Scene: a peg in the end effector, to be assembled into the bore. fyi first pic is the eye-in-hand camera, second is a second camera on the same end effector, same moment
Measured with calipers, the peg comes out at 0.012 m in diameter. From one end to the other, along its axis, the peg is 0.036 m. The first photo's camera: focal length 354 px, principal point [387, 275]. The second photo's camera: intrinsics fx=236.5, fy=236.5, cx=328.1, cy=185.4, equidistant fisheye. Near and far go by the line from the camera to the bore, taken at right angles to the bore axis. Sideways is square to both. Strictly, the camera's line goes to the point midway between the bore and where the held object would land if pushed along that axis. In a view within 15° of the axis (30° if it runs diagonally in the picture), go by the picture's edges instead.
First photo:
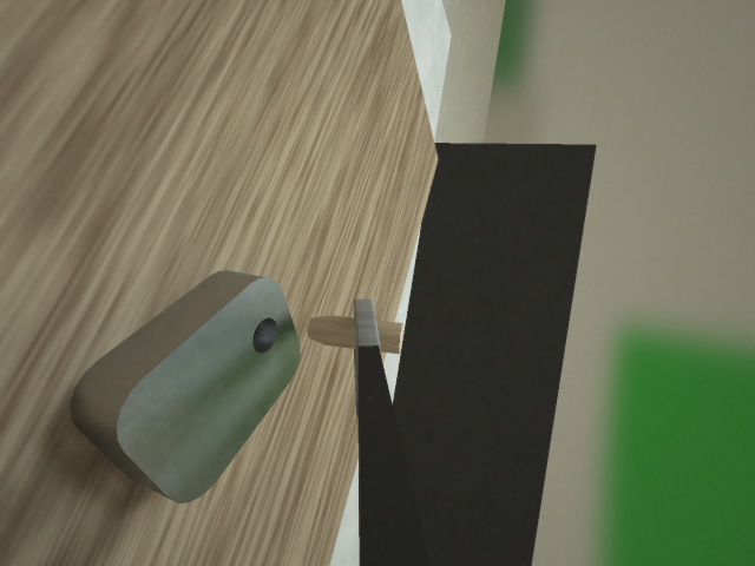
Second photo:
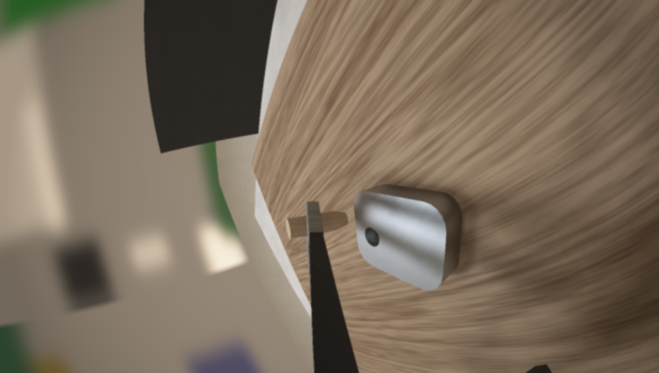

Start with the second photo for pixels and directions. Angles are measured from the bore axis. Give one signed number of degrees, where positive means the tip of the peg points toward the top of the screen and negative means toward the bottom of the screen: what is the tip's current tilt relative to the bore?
-11

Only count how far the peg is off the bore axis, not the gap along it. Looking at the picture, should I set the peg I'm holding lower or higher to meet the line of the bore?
lower

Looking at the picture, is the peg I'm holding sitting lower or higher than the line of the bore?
higher

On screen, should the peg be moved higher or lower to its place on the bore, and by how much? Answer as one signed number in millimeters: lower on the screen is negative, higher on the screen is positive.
-17.3 mm

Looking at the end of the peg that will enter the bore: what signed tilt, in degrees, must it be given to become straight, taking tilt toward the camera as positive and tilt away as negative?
-9°

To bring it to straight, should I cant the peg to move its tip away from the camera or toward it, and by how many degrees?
Tip away from the camera, 9°

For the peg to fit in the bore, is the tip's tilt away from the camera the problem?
No

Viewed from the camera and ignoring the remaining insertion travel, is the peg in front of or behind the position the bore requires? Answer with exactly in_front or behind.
behind
